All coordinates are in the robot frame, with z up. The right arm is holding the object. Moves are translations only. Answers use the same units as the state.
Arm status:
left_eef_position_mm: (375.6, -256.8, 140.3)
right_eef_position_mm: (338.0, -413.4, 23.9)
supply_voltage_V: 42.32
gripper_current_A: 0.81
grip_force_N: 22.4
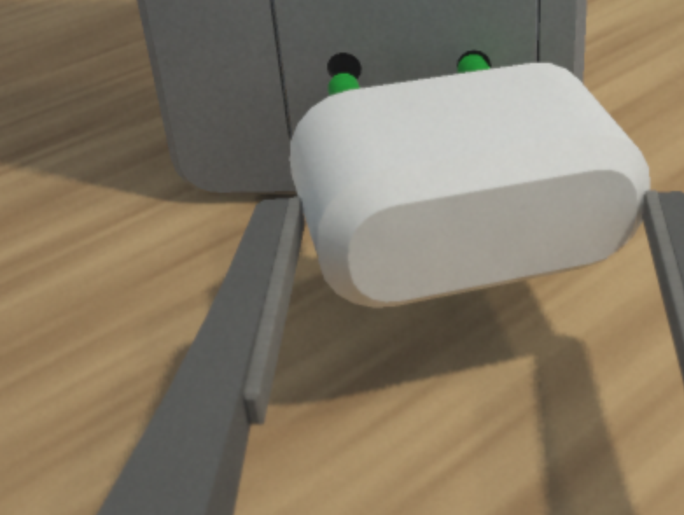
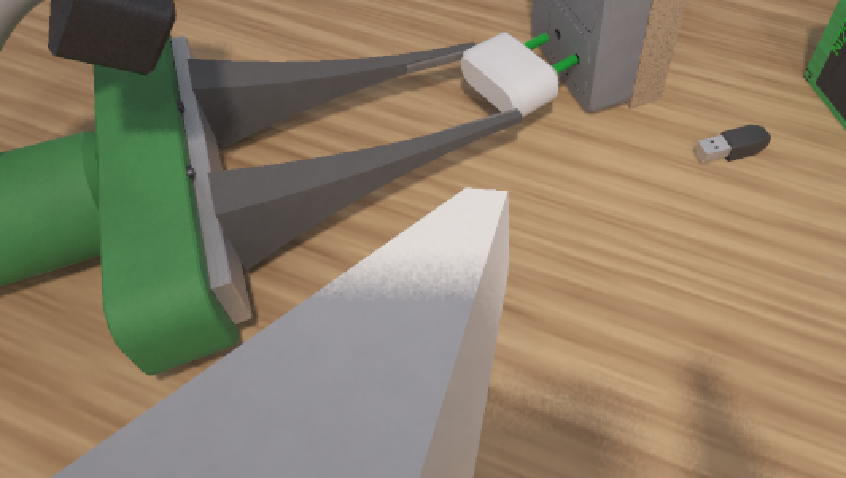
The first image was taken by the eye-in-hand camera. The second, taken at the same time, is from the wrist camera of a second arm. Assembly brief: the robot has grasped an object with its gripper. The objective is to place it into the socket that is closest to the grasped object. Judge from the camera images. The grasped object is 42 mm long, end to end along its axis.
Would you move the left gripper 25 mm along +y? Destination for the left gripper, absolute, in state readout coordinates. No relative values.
(375.6, -231.8, 140.3)
